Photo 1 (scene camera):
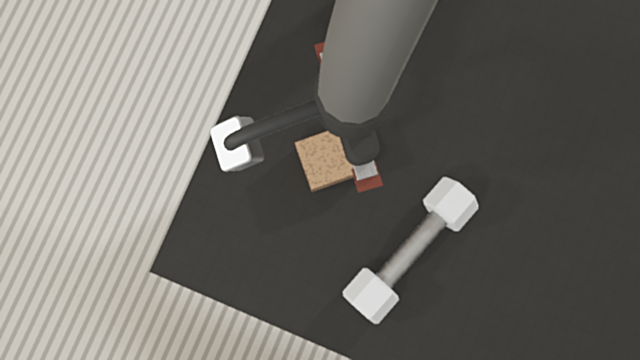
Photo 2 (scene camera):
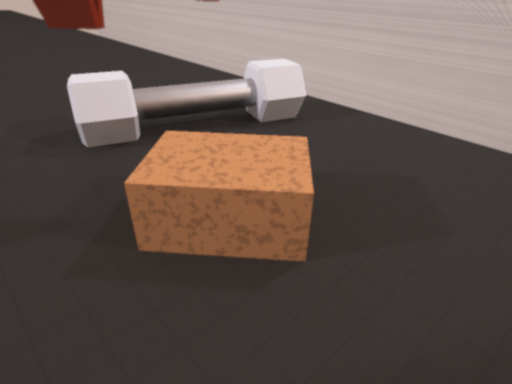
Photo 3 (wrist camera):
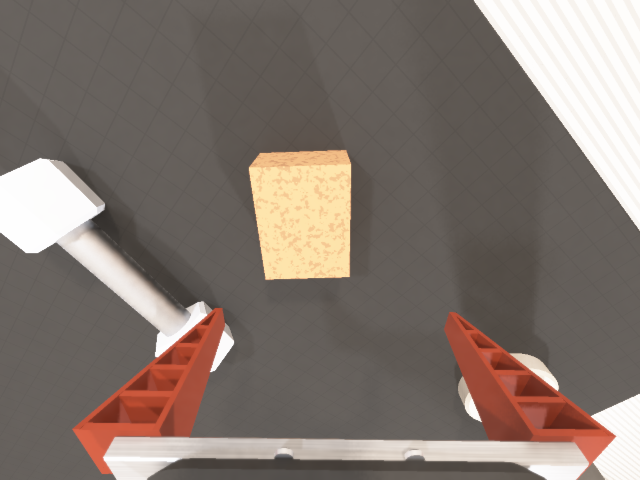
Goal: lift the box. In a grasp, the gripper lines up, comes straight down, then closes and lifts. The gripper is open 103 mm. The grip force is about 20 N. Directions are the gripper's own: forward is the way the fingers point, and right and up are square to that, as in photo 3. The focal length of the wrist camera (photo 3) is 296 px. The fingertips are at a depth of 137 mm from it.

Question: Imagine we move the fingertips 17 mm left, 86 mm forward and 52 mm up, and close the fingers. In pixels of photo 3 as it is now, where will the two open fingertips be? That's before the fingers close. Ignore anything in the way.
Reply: (224, 156) and (387, 160)

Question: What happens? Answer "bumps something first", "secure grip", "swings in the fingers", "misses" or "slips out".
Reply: secure grip

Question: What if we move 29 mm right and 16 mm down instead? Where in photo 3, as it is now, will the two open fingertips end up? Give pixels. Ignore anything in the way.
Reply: (288, 342) and (498, 345)

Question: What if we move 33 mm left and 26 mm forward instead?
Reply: (175, 281) and (367, 285)

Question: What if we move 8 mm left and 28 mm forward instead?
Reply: (224, 279) and (413, 283)

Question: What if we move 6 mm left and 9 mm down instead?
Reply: (213, 330) and (430, 334)

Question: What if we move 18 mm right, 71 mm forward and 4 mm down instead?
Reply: (281, 247) and (432, 250)

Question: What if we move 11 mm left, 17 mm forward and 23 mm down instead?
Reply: (217, 325) and (404, 329)

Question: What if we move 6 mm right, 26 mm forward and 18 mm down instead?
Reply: (251, 308) and (432, 311)

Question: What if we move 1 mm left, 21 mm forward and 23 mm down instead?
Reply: (237, 321) and (421, 324)
